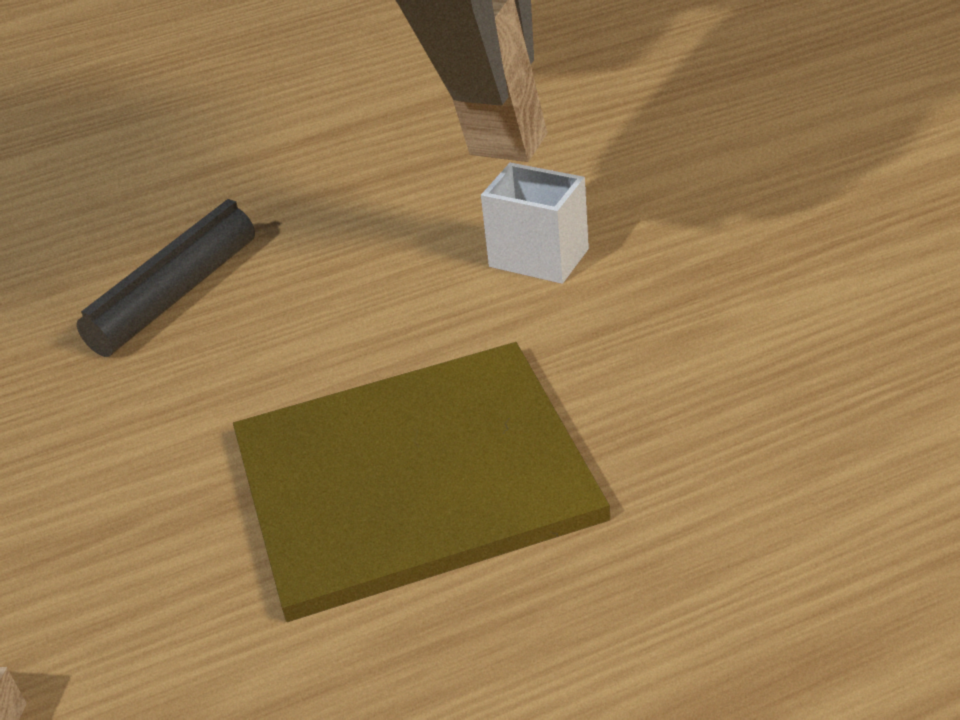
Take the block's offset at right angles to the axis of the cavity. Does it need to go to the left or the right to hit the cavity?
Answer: right
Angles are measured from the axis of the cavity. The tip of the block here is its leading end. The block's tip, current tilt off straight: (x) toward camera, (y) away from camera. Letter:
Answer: y
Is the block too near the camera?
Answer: No
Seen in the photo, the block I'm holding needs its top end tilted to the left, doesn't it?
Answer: No
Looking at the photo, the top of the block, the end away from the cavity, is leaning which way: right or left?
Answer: left
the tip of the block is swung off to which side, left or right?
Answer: right
